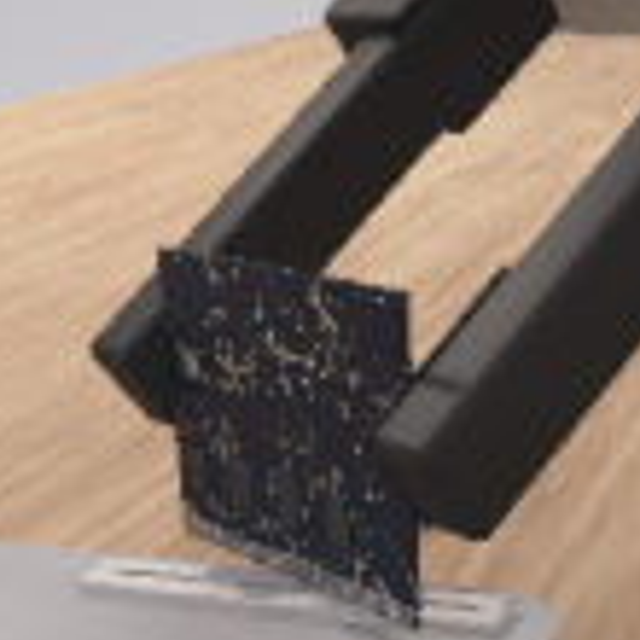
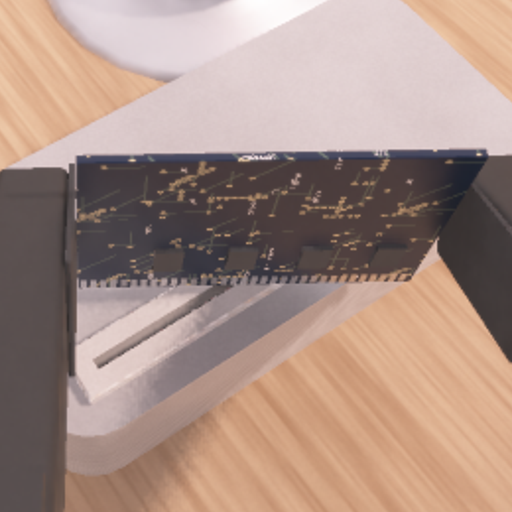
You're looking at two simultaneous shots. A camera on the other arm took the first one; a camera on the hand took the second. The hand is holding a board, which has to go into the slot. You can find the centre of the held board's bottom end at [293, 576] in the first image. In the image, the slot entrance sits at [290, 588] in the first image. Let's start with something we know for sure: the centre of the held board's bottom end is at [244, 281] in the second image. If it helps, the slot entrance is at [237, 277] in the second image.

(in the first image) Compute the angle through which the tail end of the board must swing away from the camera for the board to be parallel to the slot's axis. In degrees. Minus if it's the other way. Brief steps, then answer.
If it were straight, the board would be seen about 67° from end-on
It's seen about 70° from end-on
Its tail end leans 70 - 67 = 3° away from the camera, so its leading end points towards the camera
Answer: -3

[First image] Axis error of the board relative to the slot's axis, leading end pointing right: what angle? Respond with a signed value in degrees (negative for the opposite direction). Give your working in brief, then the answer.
Leading end at [293, 576]
50 mm back along its center line: [271, 277]
If it were straight, that would be at [261, 282]
The difference has a component of 10.3 px right
At about 6.44 px/mm, that's 10.3 / 6.44 = 1.6 mm
Its tail end leans asin(1.6 / 50) = 2° that way, so its leading end points left
Answer: -2

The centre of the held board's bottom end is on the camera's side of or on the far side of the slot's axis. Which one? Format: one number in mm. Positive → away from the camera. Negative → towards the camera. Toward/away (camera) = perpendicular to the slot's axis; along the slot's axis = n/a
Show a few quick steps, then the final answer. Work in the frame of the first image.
The first image: leading end at [293, 576], slot at [290, 588]
The second image: leading end at [244, 281], slot at [237, 277]
Let g be the gap along the axis, d the offset away from the first image's camera, and s the offset to the right in the first image
s ≈ 0.7 mm
In the first image it looks 1.9 mm out along the axis: 0.91 g + 0.4 d = 1.9
In the second image it looks 1.4 mm across the axis (right is positive): 0.95 d - 0.31 s = 1.4
Solving: g = 1.3 mm, d = 1.7 mm
Answer: 1.7

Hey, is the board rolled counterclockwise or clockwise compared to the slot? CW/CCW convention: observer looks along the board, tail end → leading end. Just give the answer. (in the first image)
clockwise

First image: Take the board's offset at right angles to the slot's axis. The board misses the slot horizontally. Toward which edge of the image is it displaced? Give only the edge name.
right

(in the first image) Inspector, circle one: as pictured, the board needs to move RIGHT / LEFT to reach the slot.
Left
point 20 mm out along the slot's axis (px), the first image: [277, 477]
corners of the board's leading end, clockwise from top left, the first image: [188, 534], [196, 532], [416, 626], [408, 629]
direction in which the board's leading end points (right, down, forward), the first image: [0.02, 0.92, 0.40]
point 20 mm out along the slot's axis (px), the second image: [245, 229]
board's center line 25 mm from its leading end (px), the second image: [261, 227]
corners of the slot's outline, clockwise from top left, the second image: [94, 358], [360, 196], [367, 204], [101, 367]
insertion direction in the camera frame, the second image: [0.01, 0.64, 0.77]
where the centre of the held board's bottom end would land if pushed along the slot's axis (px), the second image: [243, 284]
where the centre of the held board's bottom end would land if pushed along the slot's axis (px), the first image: [294, 584]

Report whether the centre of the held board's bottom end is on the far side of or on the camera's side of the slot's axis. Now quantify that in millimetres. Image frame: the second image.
1.2 mm to the camera's side

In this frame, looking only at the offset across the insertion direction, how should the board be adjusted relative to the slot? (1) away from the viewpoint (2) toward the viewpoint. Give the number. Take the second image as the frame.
1
